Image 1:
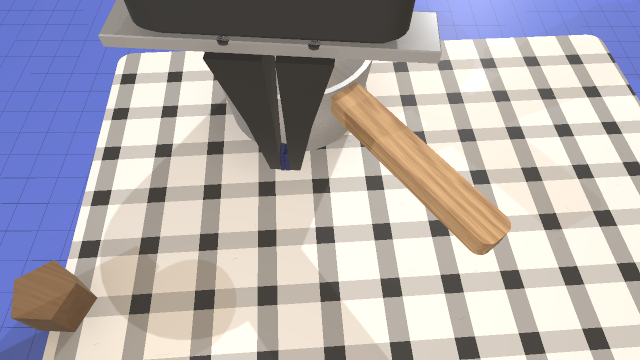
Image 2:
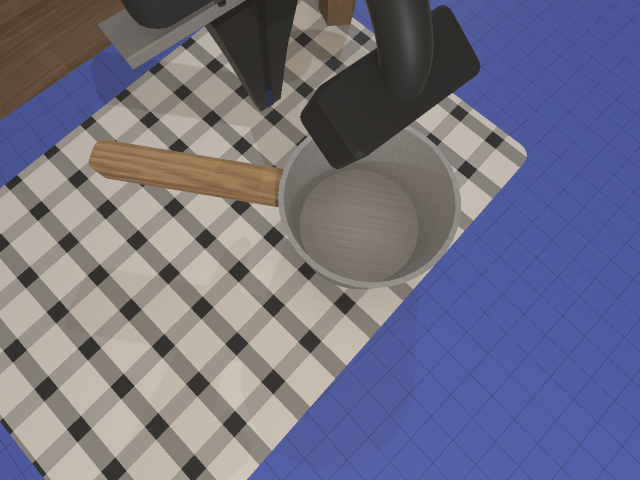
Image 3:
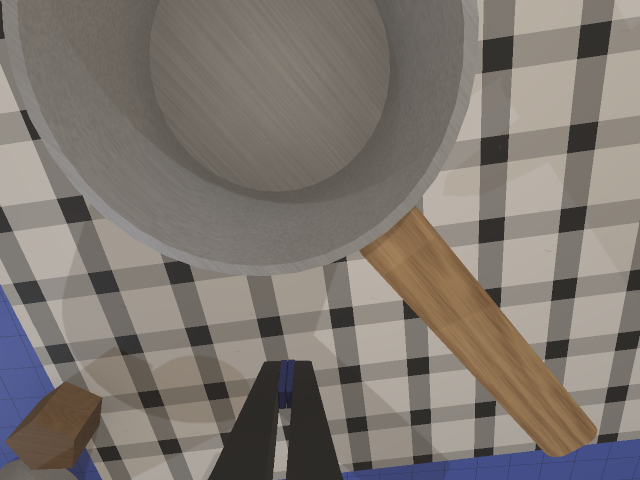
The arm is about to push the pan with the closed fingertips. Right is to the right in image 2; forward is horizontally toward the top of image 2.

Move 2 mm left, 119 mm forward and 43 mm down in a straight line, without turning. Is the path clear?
Yes.
